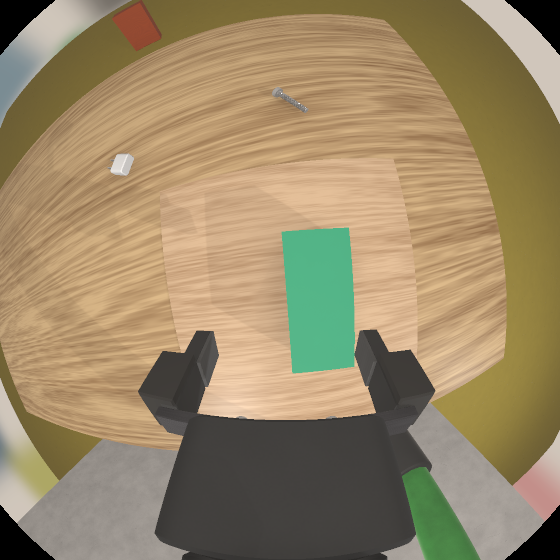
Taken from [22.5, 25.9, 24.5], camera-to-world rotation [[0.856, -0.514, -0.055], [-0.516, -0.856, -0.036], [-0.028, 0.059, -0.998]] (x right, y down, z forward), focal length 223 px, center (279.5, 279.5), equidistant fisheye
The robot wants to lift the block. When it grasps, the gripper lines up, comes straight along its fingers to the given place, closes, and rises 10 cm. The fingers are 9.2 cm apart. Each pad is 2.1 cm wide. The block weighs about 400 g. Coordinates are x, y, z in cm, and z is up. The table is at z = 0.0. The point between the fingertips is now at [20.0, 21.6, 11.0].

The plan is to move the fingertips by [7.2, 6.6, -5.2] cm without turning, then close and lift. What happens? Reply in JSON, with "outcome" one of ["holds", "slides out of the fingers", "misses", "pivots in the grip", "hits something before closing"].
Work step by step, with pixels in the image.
Open fingertips: [265, 215] and [369, 217]
Their height above the table: 5.8 cm
Way in: clear.
The fingers overlap it by 0.8 cm from their tips.
They meet a corner or a slope.
That's too steep for friction to hold.
Answer: {"outcome": "slides out of the fingers"}
